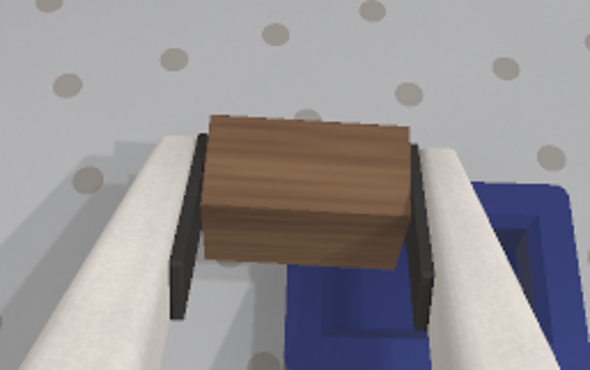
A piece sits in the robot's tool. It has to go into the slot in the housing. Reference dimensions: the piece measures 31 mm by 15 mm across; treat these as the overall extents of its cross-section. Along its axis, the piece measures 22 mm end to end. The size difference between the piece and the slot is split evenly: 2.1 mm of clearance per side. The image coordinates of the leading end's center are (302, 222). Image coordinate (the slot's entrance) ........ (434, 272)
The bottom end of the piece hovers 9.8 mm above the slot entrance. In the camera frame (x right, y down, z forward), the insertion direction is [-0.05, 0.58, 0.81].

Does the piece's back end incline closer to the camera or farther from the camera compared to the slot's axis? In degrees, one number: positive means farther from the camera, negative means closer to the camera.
+0.2
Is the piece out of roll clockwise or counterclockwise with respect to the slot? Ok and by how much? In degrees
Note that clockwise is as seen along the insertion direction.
Clockwise, 1.1°
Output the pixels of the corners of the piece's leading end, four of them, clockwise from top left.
(214, 176), (393, 186), (393, 270), (205, 260)
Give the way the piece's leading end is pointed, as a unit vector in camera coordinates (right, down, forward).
[-0.07, 0.58, 0.81]
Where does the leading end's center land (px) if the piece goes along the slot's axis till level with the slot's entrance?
(300, 244)
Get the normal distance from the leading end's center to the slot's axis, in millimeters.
24.0 mm
